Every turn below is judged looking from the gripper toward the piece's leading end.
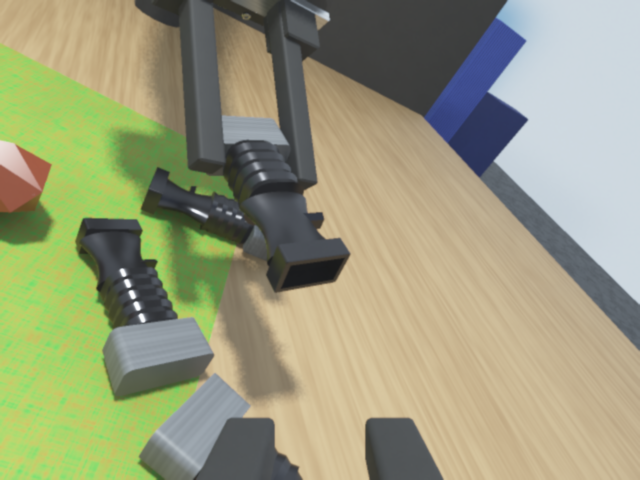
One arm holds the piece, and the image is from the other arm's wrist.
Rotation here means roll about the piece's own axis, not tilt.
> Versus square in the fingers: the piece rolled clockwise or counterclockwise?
clockwise
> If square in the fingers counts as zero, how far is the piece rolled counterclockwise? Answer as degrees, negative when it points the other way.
-13.4
